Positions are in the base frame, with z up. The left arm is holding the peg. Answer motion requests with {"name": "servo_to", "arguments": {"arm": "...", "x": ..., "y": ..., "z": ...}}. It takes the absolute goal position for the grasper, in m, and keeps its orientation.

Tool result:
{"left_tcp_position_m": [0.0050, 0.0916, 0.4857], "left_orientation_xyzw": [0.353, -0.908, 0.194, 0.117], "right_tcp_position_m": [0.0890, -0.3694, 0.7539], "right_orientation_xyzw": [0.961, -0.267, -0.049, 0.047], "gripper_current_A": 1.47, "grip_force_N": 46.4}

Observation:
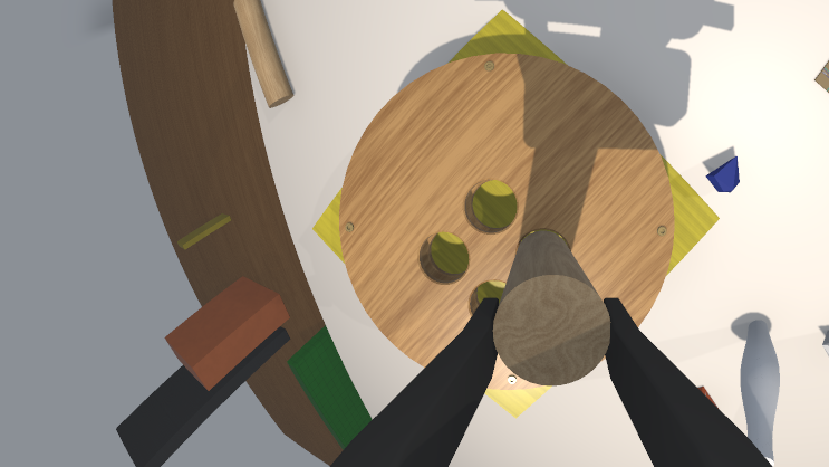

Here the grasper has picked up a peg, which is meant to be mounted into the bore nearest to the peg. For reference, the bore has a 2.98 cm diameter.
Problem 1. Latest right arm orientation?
[0.961, -0.267, -0.049, 0.047]
